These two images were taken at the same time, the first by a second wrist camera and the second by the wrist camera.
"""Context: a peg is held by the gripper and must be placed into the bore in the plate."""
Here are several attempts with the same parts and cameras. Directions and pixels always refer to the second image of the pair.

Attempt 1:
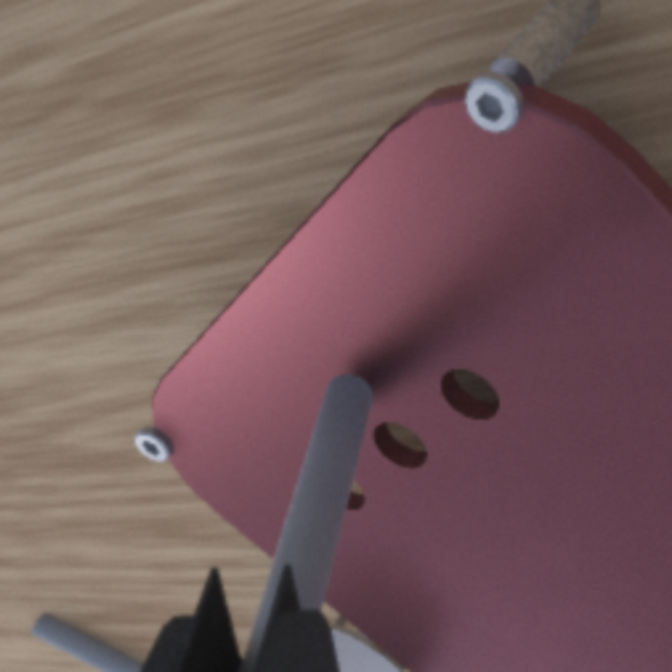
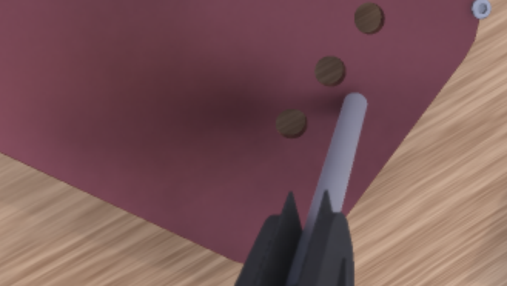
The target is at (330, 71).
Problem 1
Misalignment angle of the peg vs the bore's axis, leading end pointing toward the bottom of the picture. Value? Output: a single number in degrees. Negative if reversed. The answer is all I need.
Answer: -13
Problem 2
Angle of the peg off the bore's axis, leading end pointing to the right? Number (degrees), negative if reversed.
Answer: 22

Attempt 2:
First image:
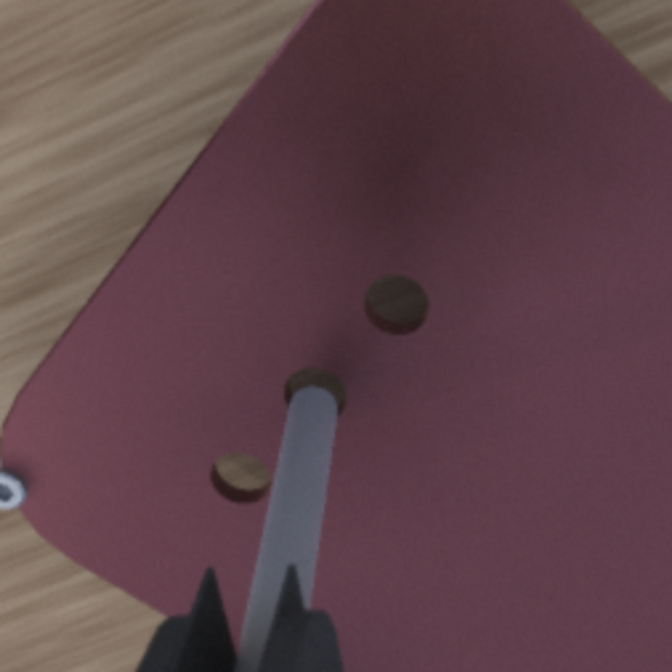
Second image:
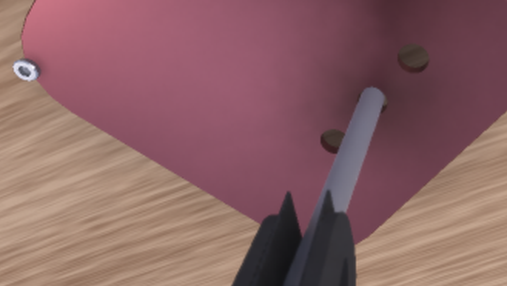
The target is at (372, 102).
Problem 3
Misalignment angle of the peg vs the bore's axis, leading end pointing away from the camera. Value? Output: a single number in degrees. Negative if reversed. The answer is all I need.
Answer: -2
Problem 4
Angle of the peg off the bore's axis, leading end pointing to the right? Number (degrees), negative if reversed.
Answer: 3

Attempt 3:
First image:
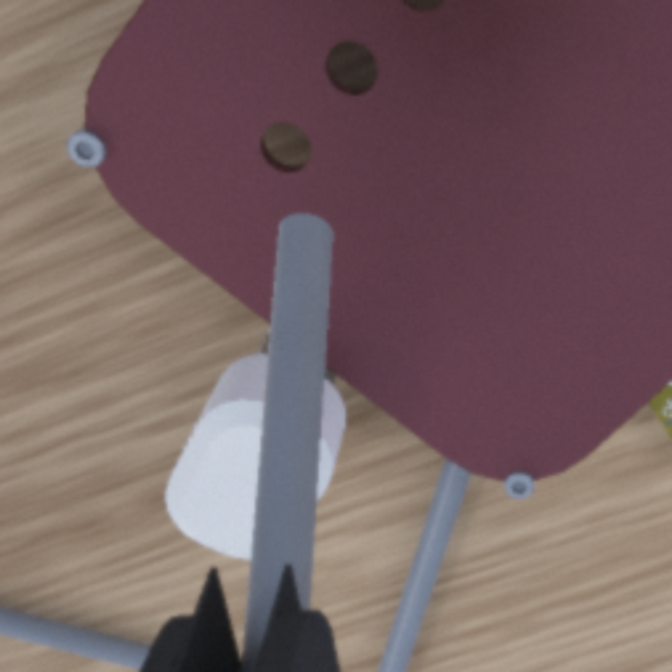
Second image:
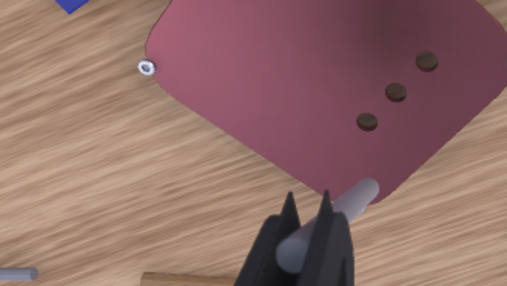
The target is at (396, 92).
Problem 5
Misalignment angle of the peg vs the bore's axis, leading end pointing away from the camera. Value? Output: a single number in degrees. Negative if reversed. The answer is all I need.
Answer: 26
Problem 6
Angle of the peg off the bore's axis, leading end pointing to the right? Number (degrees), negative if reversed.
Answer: 8
